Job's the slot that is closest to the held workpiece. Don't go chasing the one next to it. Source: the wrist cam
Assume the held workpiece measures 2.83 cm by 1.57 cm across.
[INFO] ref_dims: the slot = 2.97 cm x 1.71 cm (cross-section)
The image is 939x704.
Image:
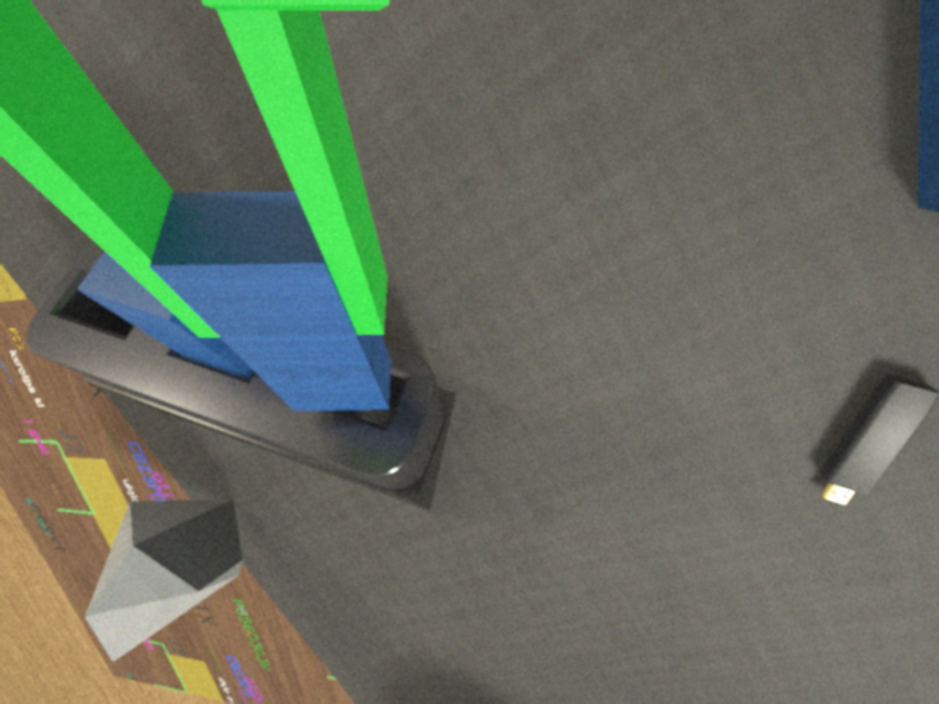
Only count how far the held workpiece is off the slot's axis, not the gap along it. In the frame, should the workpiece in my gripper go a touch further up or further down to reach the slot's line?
up

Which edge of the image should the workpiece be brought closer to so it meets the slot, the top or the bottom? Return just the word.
top

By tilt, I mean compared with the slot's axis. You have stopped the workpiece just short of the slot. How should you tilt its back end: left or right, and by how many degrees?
Left, 2°

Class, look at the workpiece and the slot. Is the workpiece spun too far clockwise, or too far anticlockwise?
anticlockwise

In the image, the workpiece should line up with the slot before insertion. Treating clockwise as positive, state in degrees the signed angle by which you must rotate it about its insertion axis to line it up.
+21°

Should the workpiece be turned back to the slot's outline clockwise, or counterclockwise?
clockwise

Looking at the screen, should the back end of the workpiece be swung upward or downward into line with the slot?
downward
